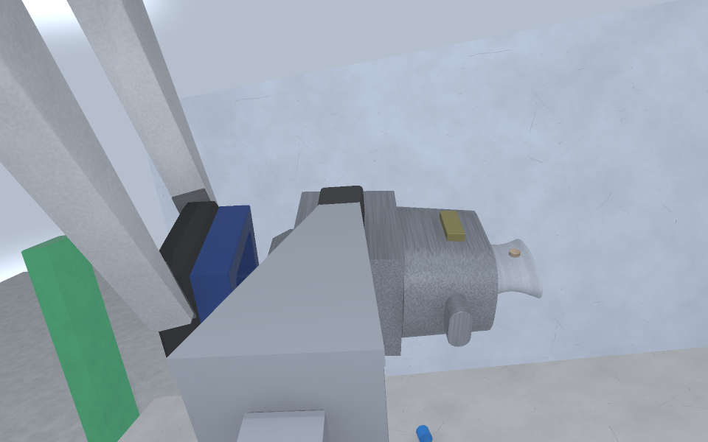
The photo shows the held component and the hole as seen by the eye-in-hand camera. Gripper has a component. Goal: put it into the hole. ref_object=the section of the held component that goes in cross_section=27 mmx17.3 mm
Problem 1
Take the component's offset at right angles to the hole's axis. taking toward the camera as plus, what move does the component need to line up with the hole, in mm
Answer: +3.6 mm

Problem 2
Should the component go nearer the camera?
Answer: Yes

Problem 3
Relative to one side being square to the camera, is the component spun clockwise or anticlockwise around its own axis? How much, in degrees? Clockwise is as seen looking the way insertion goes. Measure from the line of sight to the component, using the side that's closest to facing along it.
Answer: 35° anticlockwise

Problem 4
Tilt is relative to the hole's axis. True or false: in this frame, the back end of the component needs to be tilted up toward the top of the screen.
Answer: True

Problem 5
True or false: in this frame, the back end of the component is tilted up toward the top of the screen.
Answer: False

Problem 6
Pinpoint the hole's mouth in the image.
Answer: (247, 277)

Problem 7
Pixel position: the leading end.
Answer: (270, 269)

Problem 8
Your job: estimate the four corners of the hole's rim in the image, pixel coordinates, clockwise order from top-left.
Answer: (250, 230), (257, 276), (245, 329), (236, 279)

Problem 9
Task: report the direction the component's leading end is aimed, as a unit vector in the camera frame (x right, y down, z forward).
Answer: [-1.00, 0.01, 0.01]

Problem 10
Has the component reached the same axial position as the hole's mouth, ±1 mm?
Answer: No

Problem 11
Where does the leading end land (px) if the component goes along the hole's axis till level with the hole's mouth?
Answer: (249, 270)
